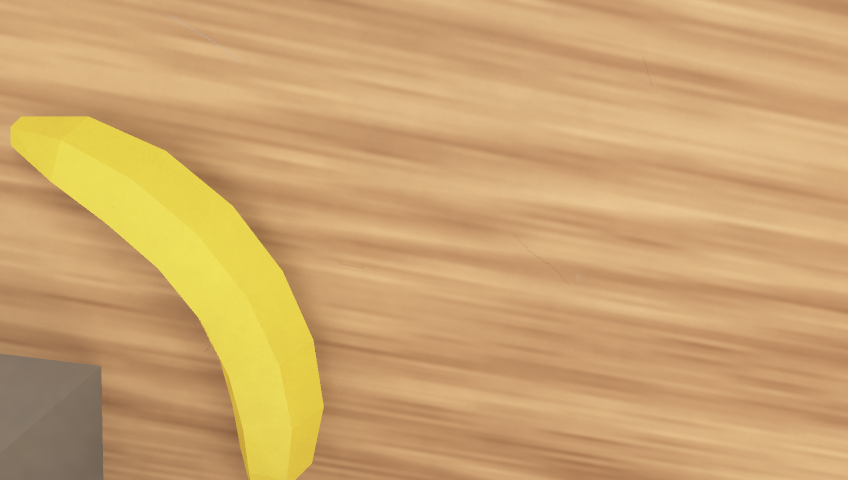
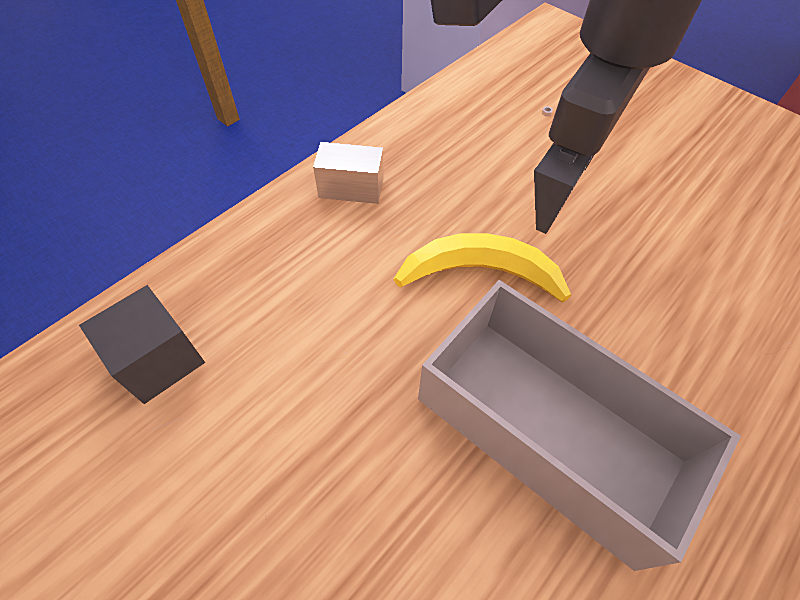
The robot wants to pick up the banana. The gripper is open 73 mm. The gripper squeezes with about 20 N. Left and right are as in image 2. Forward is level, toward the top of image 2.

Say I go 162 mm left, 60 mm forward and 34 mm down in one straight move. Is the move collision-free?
Yes.
